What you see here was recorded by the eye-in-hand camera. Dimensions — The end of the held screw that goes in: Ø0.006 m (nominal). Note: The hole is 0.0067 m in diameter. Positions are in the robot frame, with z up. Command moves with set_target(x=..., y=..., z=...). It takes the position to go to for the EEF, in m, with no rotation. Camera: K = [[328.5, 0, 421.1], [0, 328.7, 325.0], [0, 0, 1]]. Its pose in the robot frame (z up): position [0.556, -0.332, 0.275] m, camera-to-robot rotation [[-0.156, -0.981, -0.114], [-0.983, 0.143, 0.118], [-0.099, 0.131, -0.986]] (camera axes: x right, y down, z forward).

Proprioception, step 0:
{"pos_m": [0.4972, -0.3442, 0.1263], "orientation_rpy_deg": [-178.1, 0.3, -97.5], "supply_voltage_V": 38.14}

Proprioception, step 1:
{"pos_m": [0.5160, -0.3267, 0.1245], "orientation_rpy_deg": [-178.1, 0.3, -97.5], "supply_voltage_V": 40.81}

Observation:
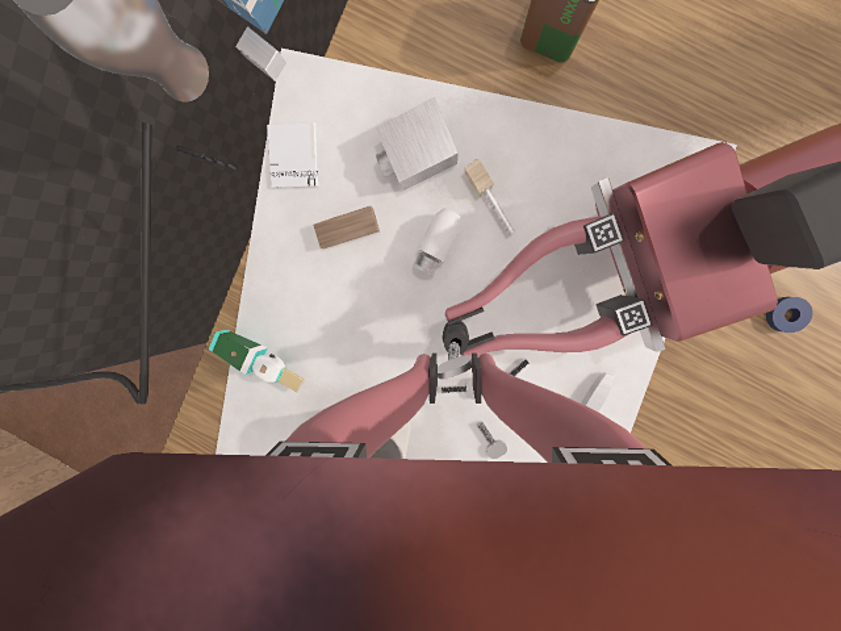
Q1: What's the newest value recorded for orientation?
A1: [-178.1, 0.3, -97.5]
